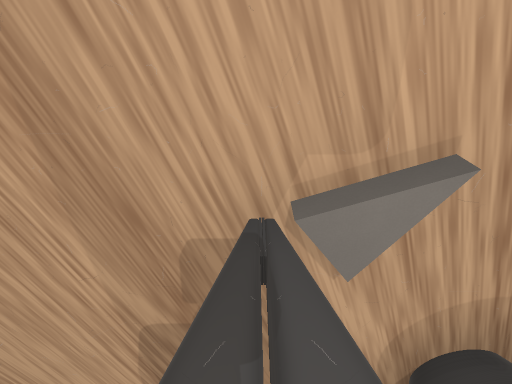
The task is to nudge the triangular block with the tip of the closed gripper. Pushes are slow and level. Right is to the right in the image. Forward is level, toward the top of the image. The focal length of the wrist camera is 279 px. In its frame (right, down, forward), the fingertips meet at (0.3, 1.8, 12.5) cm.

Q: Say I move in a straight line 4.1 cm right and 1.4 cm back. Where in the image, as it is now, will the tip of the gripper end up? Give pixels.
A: (348, 254)

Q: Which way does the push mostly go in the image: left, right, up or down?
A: right

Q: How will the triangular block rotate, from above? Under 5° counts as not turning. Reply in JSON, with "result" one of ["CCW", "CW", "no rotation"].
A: {"result": "CCW"}

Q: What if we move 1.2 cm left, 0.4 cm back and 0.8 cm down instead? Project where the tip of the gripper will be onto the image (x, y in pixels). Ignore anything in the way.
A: (236, 227)

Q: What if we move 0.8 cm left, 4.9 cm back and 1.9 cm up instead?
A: (244, 338)

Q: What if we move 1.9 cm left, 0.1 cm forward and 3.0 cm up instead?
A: (210, 283)

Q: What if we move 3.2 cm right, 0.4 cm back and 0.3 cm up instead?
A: (334, 242)

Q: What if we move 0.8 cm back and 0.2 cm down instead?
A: (261, 242)
